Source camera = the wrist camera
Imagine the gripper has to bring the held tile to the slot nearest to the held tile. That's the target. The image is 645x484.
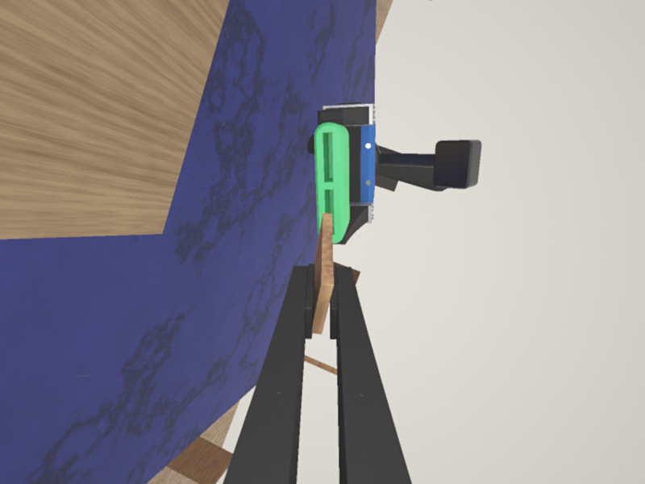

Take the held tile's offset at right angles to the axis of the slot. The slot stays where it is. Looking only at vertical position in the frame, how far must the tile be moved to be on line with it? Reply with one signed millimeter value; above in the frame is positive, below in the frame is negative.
+4.7 mm

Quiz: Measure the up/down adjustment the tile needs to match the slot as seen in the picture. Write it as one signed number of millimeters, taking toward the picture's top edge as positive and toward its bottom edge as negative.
+4.7 mm

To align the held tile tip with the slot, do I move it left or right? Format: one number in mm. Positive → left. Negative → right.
1.5

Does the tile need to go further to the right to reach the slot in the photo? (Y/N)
N

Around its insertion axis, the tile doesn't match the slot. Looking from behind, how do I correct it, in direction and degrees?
Counter-clockwise by 13°

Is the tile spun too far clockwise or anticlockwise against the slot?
clockwise

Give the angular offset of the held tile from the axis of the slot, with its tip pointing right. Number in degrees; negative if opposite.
-9

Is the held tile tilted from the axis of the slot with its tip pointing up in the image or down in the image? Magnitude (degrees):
Up, 16°

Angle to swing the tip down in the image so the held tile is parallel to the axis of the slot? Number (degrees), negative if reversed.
16

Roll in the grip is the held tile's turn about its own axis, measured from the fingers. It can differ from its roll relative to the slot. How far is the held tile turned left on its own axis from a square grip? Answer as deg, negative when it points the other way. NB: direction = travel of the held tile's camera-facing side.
-8

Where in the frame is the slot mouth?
(329, 212)

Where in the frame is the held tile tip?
(323, 235)

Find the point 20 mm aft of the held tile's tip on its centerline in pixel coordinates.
(322, 261)

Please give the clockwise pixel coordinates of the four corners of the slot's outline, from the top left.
(324, 189), (333, 189), (334, 234), (325, 234)

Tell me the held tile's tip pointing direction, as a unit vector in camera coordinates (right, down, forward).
[0.01, -0.56, 0.83]

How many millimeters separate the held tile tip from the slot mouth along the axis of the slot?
29.0 mm

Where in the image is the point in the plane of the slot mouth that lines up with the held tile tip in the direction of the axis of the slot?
(331, 221)
